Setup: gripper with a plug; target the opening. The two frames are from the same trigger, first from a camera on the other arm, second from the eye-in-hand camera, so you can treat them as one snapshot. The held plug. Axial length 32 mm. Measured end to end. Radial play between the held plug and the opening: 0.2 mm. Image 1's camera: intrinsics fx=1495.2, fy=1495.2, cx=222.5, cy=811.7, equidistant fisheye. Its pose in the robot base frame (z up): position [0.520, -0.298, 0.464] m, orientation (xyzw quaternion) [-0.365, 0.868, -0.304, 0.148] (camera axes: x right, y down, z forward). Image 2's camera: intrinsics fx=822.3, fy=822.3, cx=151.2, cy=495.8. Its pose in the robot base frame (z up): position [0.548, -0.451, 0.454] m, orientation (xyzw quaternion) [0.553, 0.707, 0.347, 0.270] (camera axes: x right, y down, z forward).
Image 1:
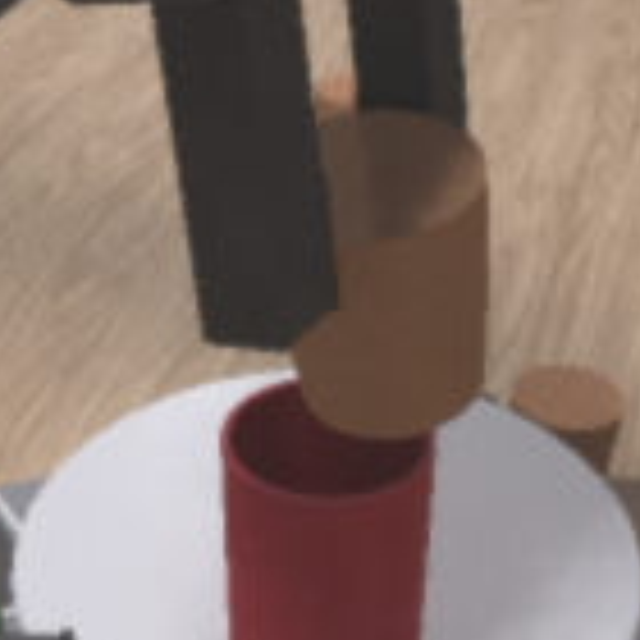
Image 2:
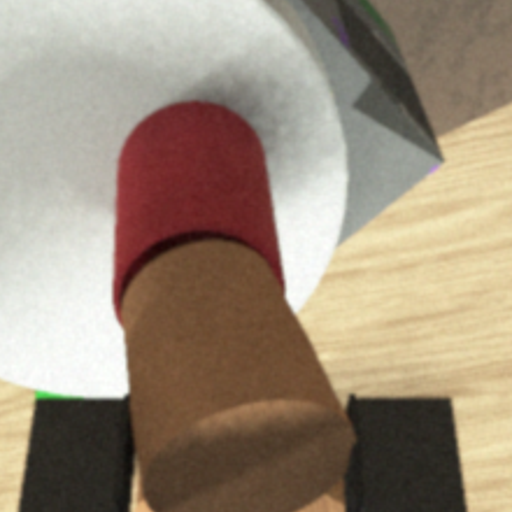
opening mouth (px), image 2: [198, 299]
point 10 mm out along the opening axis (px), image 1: [329, 375]
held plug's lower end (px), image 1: [393, 376]
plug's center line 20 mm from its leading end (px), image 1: [375, 253]
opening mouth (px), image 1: [328, 435]
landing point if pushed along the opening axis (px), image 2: [195, 255]
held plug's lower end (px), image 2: [198, 305]

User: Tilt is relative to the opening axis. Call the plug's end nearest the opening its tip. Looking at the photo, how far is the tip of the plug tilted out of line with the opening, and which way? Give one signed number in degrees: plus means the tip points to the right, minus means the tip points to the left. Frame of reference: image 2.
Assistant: -10°
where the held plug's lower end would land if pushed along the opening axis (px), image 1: [389, 452]
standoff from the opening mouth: 0.0125 m

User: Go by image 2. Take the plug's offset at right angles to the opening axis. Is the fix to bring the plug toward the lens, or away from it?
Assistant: Away from the lens, 9.0 mm.

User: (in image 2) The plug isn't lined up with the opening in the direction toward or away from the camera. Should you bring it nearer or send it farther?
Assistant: Farther

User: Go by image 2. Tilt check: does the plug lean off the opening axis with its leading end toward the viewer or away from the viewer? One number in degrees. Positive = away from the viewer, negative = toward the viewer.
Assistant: -5

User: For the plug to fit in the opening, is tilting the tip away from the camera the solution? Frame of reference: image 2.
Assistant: Yes
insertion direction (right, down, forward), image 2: [0.00, -0.79, 0.61]
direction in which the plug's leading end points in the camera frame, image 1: [0.18, 0.53, 0.83]
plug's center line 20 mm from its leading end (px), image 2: [228, 404]

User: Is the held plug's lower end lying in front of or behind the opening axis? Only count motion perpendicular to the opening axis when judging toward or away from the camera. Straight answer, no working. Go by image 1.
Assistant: in front

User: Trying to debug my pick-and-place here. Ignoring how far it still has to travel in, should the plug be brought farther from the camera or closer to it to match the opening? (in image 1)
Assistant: Farther
